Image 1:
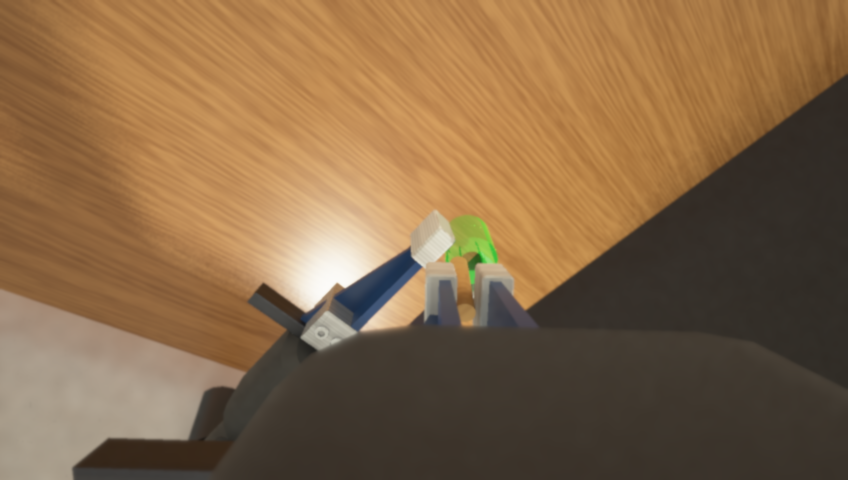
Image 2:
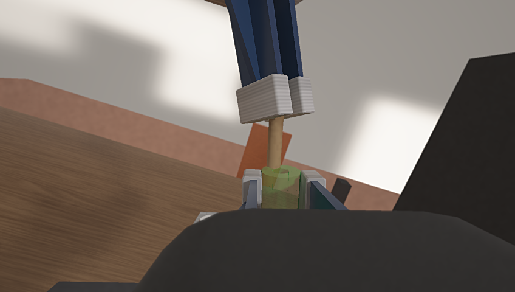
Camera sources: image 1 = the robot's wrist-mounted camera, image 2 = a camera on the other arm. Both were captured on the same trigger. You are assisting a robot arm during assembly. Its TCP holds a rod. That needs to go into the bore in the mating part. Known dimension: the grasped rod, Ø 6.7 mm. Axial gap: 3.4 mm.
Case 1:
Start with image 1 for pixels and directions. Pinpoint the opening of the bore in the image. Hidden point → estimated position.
(471, 261)

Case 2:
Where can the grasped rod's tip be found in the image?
(458, 264)

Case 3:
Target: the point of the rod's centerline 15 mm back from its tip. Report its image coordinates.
(461, 286)

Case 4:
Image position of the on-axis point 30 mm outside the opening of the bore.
(481, 306)

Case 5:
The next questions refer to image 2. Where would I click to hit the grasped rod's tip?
(273, 166)

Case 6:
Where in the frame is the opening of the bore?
(281, 170)

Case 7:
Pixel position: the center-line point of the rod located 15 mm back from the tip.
(275, 135)

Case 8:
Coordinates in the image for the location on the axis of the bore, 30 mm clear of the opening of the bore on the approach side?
(283, 110)

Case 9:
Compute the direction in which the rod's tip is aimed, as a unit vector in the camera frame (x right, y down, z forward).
[-0.04, 0.97, 0.25]

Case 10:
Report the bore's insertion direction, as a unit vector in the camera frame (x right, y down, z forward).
[-0.02, 0.97, 0.22]

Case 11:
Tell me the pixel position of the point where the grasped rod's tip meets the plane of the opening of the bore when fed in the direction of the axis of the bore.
(273, 172)

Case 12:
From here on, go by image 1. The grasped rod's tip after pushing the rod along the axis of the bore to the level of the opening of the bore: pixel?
(457, 260)

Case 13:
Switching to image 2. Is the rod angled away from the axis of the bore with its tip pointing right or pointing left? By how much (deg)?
1 degree left

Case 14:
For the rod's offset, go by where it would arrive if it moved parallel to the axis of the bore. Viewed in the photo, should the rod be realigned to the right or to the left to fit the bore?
Right

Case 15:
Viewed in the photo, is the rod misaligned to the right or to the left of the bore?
Left

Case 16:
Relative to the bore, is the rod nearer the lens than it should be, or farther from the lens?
Nearer

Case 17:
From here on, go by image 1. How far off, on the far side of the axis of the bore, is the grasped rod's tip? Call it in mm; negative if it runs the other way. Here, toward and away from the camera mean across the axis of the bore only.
-1.5

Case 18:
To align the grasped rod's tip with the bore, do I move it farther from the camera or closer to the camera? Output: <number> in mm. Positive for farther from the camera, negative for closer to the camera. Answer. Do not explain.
+1.5

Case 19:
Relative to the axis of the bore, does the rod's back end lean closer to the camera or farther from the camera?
Farther
